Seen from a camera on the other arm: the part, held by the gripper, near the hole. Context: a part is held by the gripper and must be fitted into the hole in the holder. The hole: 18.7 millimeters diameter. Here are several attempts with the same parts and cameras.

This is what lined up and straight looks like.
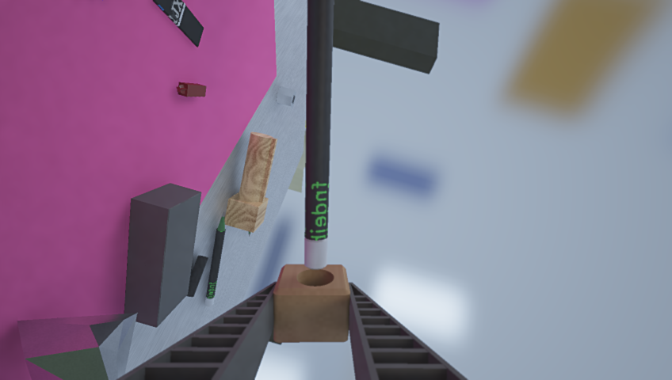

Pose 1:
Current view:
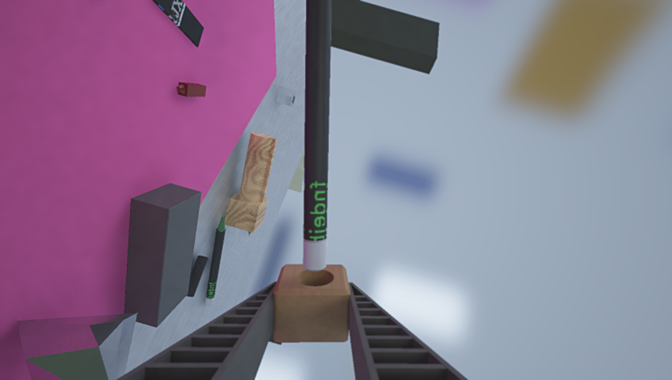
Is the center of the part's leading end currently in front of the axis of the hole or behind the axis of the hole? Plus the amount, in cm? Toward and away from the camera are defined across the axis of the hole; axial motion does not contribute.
In front, 0.2 cm

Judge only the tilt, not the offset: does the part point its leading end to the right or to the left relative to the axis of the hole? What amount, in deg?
0 degrees

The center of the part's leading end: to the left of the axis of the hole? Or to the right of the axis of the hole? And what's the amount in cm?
Left, 0.1 cm

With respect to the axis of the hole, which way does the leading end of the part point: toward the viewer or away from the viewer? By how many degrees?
Toward, 3 degrees

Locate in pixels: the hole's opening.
x=315, y=277

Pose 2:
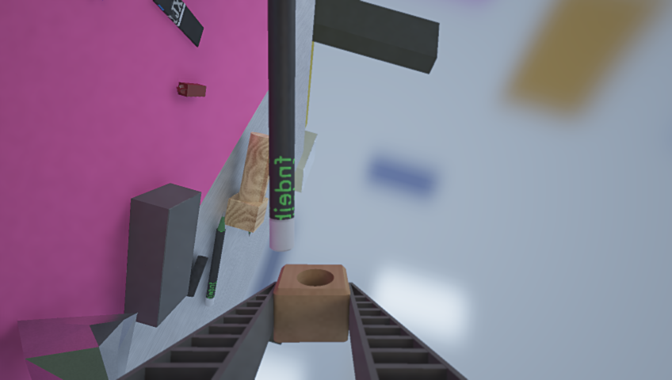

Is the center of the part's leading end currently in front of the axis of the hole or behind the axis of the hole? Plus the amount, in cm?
In front, 0.5 cm

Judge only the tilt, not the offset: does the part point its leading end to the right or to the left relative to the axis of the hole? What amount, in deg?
0 degrees

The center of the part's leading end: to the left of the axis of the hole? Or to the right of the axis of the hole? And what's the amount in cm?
Left, 1.6 cm

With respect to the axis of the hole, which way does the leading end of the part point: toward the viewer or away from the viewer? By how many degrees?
0 degrees

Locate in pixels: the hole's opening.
x=315, y=277
